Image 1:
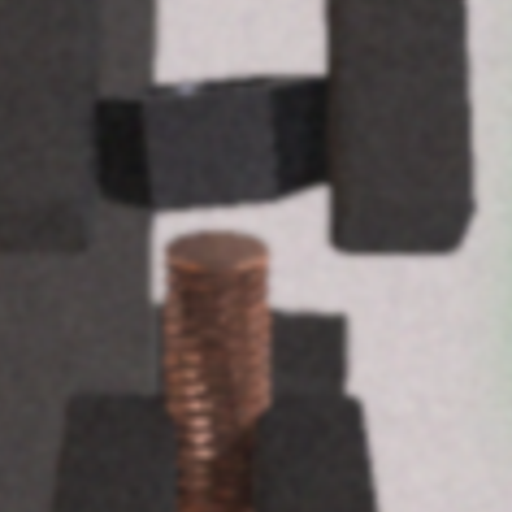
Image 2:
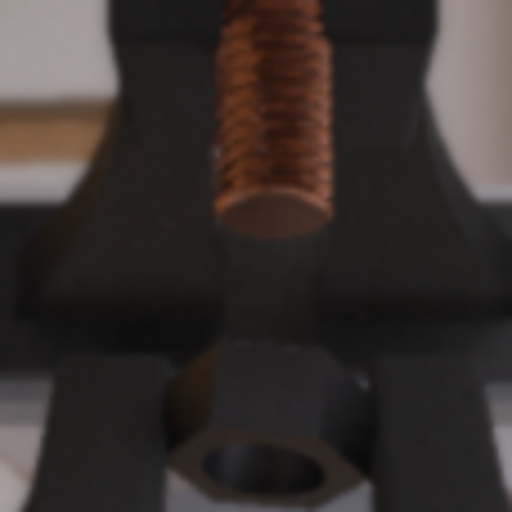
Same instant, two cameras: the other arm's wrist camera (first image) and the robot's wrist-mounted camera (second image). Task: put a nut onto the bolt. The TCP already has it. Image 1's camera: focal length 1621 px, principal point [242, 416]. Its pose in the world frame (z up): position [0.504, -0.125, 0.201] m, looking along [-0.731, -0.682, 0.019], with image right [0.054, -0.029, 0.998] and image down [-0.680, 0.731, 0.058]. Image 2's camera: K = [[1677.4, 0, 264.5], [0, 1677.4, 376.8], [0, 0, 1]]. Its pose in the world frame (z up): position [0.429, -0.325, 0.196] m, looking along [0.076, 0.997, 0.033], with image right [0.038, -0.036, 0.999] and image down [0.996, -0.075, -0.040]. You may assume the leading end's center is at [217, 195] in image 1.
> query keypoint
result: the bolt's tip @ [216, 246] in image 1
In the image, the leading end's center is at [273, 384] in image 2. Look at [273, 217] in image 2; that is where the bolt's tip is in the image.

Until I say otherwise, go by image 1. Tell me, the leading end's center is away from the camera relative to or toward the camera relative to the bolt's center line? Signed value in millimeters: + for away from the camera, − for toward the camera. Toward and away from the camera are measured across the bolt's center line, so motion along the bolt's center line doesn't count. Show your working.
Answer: Image 1: leading end at [217, 195], bolt at [216, 246]
Image 2: leading end at [273, 384], bolt at [273, 217]
Let g be the gap along the axis, d the offset away from image 1's camera, and s the offset to the right in image 1
s ≈ 0.0 mm
In image 1 it looks 3.2 mm out along the axis: 0.94 g + 0.33 d = 3.2
In image 2 it looks 11.9 mm out along the axis: 0.92 g - 0.39 d = 11.9
Solving: g = 7.7 mm, d = -12.3 mm
So: -12.3
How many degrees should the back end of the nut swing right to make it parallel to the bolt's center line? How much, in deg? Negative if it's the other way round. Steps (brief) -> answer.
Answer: Leading end at [217, 195]
10 mm back along its center line: [202, 32]
If it were straight, that would be at [218, 35]
The difference has a component of 16.3 px left
At about 16.42 px/mm, that's 16.3 / 16.42 = 1.0 mm
Its back end leans asin(1.0 / 10) = 6° that way, so its leading end points right
So: 6
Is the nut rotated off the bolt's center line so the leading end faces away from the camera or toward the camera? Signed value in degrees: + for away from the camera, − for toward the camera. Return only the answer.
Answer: -10
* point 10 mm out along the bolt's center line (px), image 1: [217, 109]
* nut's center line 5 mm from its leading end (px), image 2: [266, 447]
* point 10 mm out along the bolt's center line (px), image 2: [273, 361]
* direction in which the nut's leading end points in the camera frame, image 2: [0.10, -0.89, 0.45]
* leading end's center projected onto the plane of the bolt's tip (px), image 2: [273, 283]
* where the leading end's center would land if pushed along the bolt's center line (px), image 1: [217, 309]
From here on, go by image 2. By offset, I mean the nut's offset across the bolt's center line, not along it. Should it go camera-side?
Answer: Yes.
